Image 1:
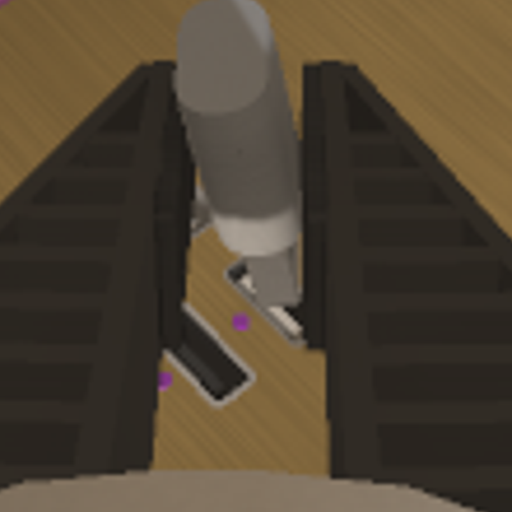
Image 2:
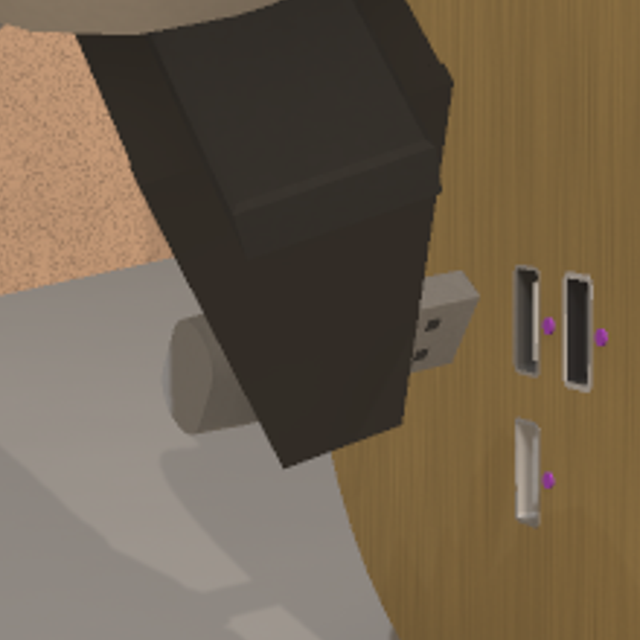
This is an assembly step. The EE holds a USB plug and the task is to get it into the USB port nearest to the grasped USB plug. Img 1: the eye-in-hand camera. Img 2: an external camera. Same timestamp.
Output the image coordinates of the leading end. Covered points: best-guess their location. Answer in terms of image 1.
(279, 260)

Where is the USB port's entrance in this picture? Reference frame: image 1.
(276, 296)

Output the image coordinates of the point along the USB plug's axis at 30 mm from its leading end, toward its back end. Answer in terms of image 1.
(231, 88)

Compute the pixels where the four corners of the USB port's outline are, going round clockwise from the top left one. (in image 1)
(225, 273), (257, 249), (328, 319), (295, 345)

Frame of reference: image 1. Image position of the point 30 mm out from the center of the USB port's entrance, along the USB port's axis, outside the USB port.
(274, 147)

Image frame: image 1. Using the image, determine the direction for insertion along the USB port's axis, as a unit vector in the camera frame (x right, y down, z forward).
[0.00, 0.65, 0.76]

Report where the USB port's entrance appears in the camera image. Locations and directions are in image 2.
(527, 321)

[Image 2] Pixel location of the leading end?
(457, 316)

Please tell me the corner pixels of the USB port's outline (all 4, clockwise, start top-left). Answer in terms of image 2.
(516, 267), (537, 271), (537, 374), (516, 369)

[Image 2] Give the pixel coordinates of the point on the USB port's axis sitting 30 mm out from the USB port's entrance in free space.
(298, 335)

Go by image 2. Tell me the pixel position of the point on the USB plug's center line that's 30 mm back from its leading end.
(229, 368)

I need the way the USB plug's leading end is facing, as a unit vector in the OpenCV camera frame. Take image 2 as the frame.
[0.73, -0.26, 0.63]

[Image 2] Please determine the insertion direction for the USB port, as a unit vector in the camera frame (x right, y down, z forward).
[0.79, -0.12, 0.60]

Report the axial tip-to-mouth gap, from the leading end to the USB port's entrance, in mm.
10 mm

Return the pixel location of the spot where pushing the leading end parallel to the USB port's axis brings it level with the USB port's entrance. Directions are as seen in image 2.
(528, 312)

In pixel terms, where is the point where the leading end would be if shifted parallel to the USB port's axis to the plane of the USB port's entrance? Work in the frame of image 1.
(279, 304)

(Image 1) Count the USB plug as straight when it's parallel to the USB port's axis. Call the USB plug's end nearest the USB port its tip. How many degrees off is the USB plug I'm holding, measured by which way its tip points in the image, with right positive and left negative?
8°

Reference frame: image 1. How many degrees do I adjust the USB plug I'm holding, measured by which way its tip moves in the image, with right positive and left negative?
-8°

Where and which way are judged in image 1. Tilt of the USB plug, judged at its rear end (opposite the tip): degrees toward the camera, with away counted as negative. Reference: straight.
-2°

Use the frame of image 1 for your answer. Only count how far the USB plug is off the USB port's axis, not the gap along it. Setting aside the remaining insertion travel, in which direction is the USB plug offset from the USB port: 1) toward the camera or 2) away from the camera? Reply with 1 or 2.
1

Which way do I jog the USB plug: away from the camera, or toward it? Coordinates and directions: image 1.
away

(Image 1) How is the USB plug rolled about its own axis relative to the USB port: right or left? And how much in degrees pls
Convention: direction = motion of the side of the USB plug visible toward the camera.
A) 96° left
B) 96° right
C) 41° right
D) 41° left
D

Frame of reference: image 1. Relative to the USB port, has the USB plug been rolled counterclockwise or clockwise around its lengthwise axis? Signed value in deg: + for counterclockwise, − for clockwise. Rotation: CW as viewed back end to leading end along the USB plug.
-41
